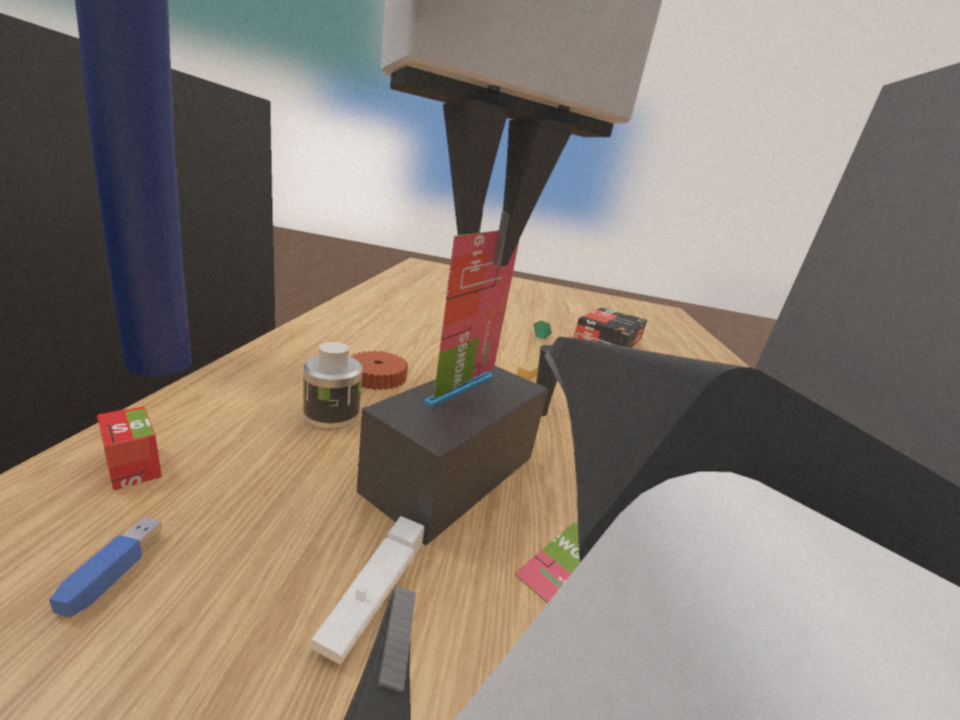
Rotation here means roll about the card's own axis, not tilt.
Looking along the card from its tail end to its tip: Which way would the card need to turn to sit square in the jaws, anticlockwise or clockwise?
Clockwise
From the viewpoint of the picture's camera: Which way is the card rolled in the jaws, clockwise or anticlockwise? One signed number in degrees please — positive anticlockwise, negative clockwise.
26
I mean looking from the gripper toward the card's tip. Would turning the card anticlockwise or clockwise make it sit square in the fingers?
Clockwise
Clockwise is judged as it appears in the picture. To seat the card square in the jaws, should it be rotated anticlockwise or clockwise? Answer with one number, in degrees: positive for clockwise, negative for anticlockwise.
26
